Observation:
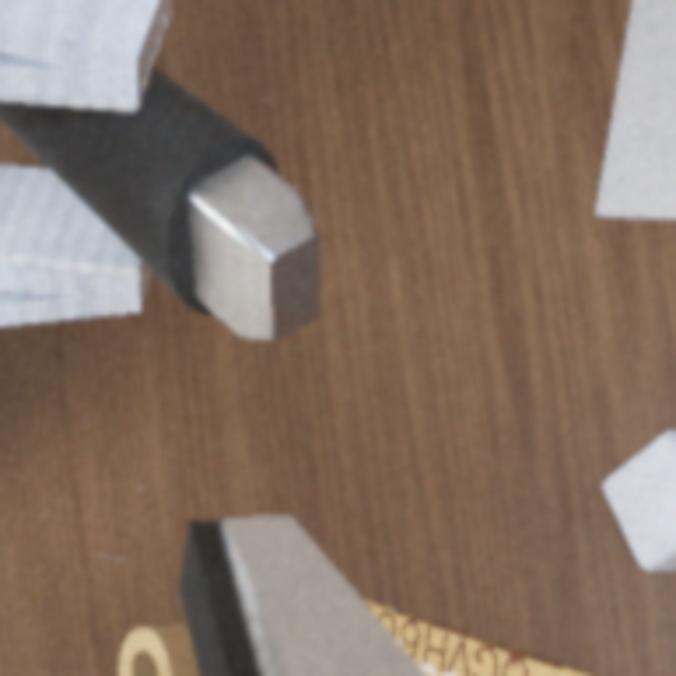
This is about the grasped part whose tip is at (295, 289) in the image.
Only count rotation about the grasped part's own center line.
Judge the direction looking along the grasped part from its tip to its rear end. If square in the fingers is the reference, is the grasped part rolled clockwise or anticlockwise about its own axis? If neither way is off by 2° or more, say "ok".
Anticlockwise

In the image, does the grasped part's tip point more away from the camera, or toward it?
Toward
